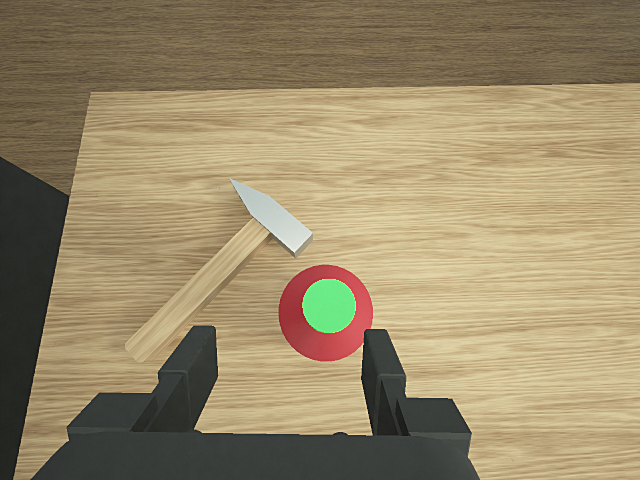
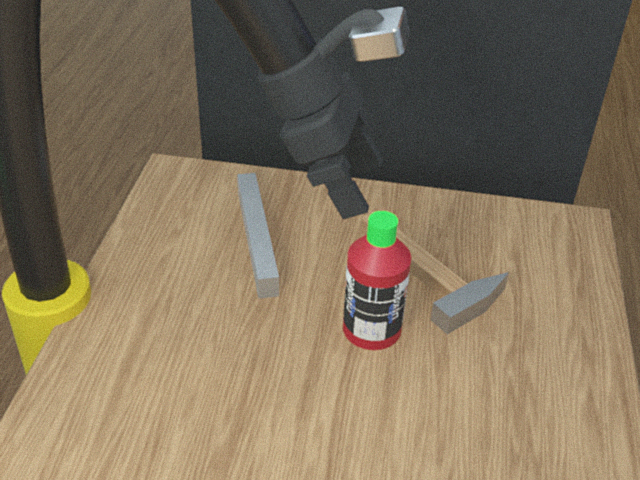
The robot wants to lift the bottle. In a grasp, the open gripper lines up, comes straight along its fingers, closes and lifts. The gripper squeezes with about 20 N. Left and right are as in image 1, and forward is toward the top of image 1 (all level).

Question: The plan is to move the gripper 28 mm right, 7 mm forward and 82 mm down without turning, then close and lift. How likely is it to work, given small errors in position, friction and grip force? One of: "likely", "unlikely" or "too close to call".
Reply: unlikely
